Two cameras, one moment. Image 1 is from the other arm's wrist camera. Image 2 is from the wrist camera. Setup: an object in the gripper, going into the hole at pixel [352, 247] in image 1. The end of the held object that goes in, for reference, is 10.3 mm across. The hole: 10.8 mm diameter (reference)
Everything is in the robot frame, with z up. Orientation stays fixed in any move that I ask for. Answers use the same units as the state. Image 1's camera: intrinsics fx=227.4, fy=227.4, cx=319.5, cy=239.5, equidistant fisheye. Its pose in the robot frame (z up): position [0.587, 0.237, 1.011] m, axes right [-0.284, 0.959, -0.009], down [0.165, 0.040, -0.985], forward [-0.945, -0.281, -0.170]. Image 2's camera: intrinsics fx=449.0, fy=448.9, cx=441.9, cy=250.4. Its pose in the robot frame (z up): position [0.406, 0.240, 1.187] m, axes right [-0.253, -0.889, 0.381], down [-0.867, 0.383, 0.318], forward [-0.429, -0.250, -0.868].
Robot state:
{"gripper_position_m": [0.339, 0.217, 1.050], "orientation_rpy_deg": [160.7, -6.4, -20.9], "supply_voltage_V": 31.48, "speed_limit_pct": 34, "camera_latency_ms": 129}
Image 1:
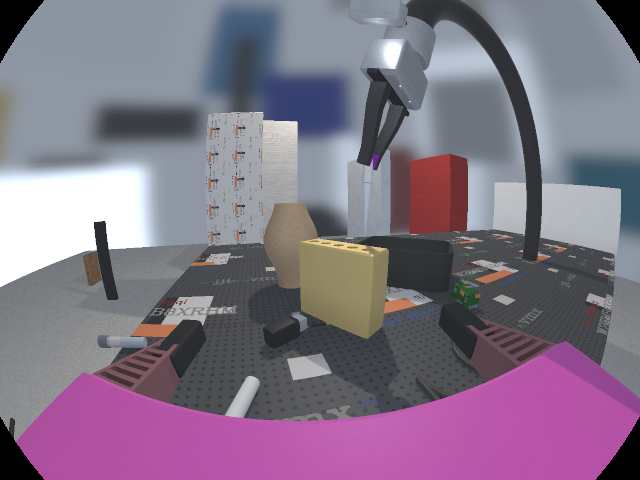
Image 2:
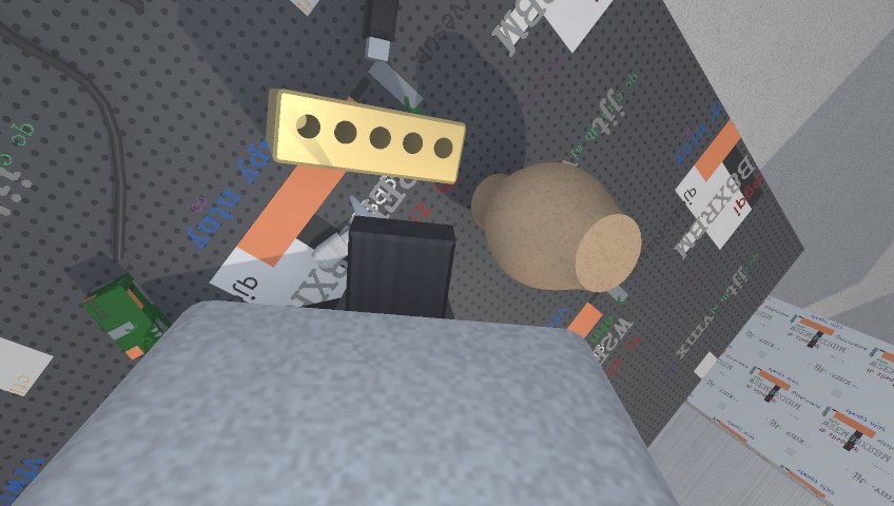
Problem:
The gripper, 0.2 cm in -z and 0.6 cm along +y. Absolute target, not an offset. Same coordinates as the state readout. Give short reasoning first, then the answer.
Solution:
Now at [0.339, 0.217, 1.050]
Move by [0.000, 0.006, -0.002]
x: 0.339 + 0.000 = 0.339
y: 0.217 + 0.006 = 0.223
z: 1.050 - 0.002 = 1.048
=> [0.339, 0.223, 1.048]
